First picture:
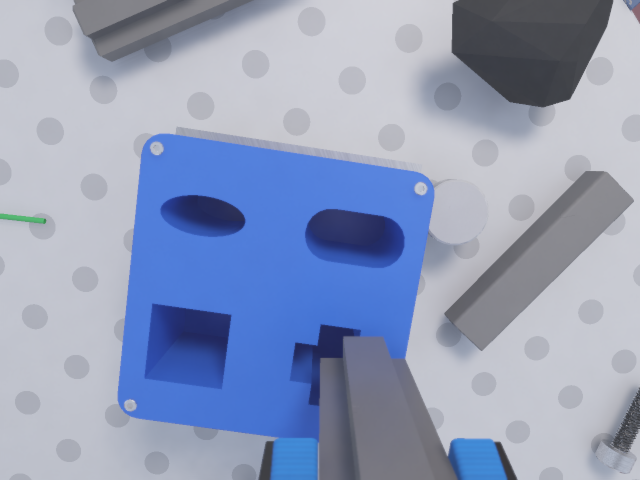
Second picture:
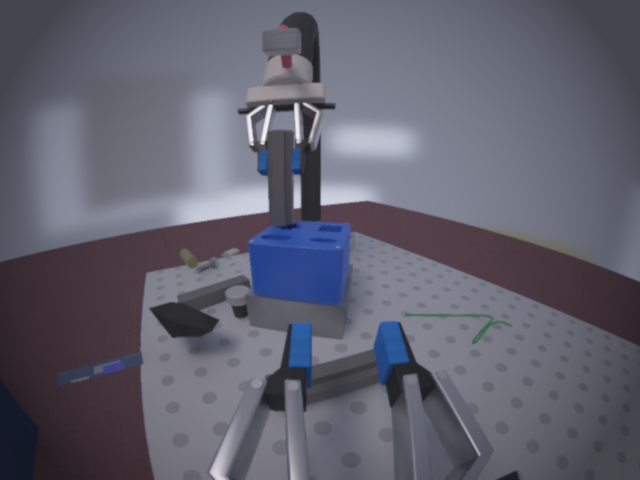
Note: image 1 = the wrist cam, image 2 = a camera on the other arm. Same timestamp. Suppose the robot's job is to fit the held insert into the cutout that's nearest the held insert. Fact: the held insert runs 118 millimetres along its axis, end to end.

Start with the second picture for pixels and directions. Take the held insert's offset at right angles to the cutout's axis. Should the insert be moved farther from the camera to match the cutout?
No
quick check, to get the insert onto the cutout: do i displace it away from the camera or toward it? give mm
toward the camera, 4 mm
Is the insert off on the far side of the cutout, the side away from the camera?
Yes
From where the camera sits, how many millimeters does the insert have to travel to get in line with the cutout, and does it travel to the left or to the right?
9 mm, to the right
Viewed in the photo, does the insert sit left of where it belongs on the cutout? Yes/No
Yes
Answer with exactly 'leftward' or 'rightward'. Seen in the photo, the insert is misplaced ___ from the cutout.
leftward
